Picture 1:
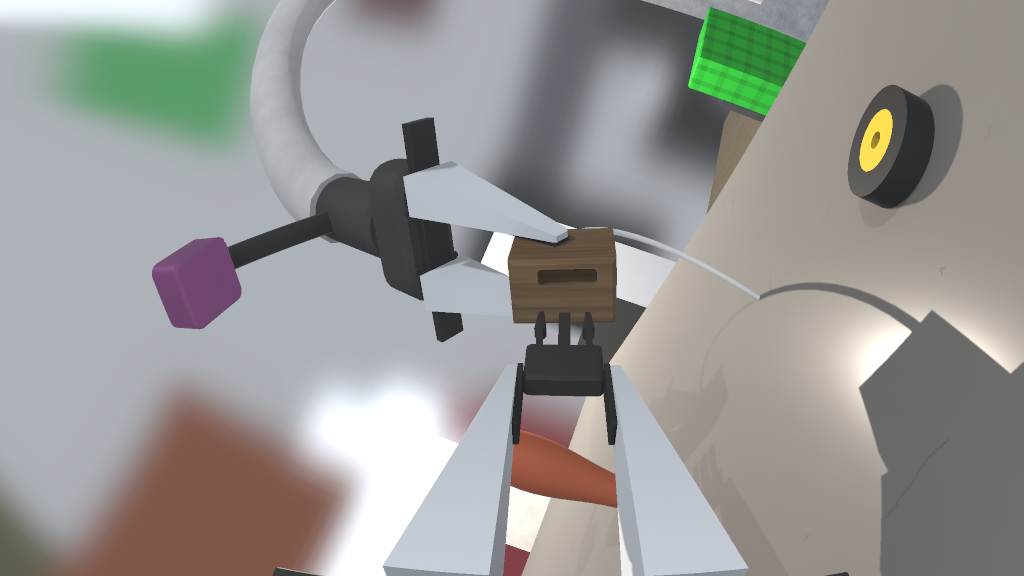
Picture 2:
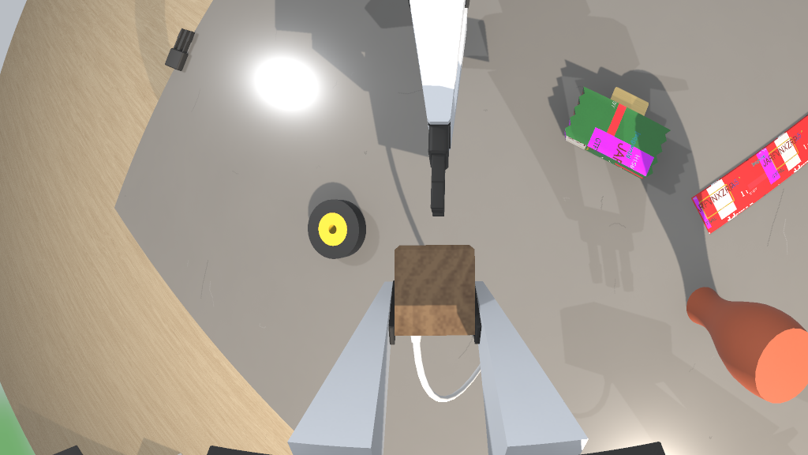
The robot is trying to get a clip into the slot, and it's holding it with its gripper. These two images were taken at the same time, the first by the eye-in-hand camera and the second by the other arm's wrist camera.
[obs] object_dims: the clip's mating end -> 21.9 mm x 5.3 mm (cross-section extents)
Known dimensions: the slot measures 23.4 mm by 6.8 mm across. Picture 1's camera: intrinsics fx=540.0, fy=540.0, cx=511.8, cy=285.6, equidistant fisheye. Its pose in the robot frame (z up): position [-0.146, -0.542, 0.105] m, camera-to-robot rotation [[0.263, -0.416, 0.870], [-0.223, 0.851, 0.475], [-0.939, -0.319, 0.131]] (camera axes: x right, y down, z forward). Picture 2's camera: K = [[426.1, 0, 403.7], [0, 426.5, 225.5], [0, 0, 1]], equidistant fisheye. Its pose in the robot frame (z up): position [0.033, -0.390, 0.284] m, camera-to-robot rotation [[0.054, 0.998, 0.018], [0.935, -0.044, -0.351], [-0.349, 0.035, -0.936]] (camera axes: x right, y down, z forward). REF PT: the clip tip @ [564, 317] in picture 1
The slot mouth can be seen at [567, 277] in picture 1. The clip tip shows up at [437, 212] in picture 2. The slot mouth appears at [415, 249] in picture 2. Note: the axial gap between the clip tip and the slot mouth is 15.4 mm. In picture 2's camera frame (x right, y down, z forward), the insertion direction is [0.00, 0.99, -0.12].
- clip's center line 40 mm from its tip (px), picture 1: [563, 386]
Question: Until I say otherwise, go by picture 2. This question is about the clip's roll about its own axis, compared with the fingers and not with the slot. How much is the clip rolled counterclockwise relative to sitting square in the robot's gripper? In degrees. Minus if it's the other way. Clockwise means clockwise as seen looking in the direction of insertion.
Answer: 0
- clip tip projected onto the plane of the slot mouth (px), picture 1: [566, 298]
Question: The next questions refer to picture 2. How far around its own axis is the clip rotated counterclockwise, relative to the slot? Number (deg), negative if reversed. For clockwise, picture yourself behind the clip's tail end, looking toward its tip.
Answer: -3
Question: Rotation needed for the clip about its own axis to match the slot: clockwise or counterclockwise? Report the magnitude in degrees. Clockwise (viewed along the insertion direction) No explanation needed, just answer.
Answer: counterclockwise, 3 deg
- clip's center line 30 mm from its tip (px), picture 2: [439, 145]
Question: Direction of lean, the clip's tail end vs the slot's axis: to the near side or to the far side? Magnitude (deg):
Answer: far side, 2 deg
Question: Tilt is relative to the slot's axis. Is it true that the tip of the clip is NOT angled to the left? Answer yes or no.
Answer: no
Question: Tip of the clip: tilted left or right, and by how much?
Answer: Left by 2°
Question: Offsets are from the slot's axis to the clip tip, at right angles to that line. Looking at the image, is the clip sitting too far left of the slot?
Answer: No
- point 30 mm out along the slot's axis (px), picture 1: [564, 315]
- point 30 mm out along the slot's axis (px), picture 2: [415, 179]
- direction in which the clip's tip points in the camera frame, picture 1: [0.09, -0.49, 0.87]
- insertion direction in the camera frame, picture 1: [0.12, -0.46, 0.88]
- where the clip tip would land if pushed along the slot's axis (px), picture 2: [438, 248]
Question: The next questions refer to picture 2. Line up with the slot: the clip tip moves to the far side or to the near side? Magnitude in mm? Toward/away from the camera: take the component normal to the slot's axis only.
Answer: far side, 1 mm
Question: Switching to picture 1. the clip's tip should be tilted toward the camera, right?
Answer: no
